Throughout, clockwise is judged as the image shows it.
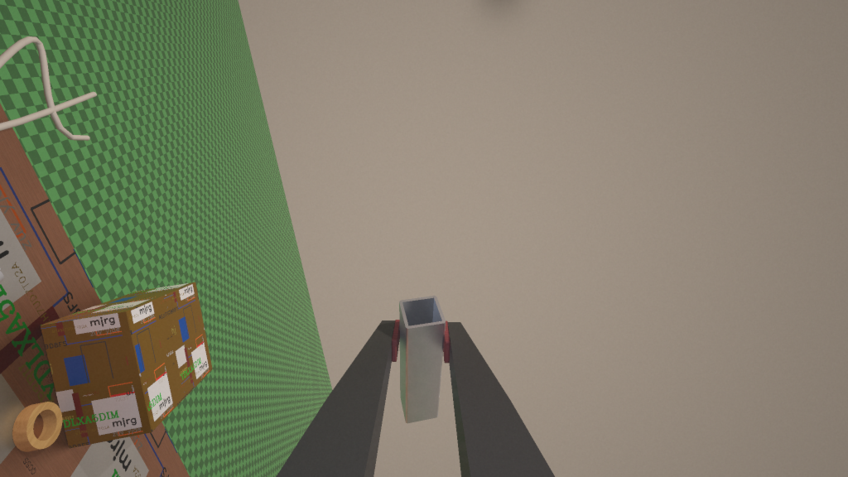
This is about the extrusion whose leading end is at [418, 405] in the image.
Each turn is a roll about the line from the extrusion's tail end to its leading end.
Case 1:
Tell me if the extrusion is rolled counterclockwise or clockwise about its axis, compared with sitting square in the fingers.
Counterclockwise

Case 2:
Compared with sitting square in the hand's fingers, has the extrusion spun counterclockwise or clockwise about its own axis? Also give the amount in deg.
14 degrees counterclockwise

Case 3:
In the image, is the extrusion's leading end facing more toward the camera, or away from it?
Away
